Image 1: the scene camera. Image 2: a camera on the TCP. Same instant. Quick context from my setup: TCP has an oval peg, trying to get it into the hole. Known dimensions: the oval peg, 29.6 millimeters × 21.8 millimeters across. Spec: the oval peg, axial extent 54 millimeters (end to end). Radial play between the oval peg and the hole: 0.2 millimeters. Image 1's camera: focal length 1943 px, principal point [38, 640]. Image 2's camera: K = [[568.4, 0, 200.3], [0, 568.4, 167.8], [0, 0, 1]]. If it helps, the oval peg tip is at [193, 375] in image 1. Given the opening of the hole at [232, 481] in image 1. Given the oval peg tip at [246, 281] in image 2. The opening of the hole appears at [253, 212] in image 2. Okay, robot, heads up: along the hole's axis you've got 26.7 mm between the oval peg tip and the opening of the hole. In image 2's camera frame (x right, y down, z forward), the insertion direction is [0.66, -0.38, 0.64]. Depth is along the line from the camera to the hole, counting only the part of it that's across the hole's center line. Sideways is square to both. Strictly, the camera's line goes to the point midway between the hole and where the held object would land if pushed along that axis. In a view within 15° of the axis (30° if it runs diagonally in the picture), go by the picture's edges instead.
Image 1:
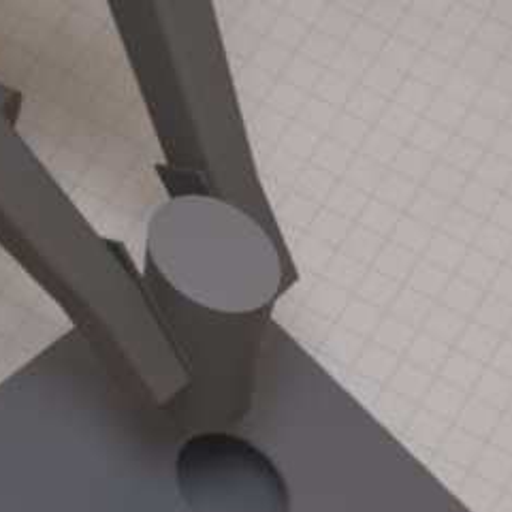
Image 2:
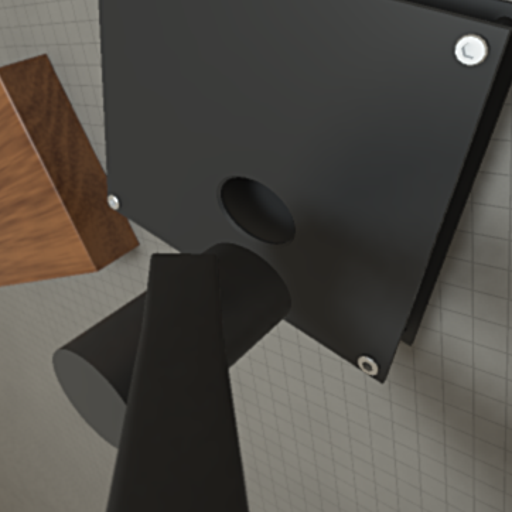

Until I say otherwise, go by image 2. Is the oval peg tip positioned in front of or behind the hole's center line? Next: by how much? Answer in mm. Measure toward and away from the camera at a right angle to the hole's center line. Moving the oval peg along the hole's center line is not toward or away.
in front, 9.5 mm

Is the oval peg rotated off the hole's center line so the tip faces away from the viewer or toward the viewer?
away

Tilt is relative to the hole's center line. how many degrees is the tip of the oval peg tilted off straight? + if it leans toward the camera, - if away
-2°

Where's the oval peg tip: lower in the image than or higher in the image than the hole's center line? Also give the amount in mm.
lower, 14.9 mm

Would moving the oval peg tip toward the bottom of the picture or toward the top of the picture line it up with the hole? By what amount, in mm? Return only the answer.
up, 14.9 mm

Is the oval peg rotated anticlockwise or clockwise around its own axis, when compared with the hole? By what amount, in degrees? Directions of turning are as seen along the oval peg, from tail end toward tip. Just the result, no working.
anticlockwise, 3 degrees

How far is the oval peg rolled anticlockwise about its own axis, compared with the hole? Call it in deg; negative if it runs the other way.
+3

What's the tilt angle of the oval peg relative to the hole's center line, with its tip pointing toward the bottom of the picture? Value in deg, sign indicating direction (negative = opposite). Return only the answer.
+1
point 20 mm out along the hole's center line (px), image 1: [243, 443]
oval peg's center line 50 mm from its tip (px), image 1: [212, 263]
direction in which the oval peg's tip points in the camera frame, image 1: [0.00, 0.32, 0.95]
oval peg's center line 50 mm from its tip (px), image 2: [107, 389]
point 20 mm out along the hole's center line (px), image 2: [214, 240]
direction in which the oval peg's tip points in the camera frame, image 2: [0.66, -0.34, 0.67]
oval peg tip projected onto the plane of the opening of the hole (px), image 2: [299, 237]
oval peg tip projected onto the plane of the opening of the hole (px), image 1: [181, 429]

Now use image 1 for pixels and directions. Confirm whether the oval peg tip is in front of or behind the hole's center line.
behind

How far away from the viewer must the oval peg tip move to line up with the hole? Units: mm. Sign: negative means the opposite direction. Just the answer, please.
-9.9
